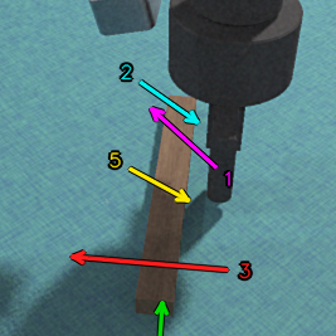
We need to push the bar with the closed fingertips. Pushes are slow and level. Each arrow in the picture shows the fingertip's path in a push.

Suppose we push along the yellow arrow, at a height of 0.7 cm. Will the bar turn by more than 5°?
No
